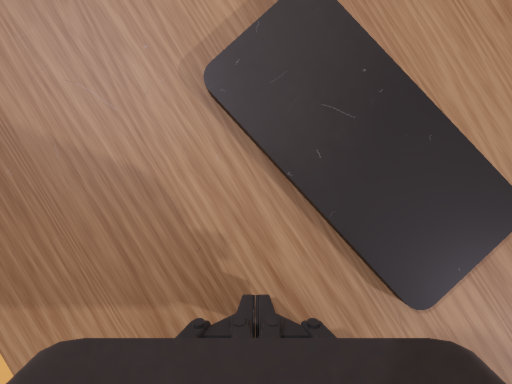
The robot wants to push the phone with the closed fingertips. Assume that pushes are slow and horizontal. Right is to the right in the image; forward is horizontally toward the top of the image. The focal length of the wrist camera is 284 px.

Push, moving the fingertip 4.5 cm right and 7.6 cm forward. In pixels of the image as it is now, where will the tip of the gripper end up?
(353, 146)

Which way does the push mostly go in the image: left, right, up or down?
up

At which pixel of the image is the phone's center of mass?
(360, 144)

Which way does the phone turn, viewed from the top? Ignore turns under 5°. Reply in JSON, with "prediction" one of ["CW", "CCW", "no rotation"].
{"prediction": "no rotation"}

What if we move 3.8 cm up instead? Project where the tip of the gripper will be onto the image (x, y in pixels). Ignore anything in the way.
(255, 355)
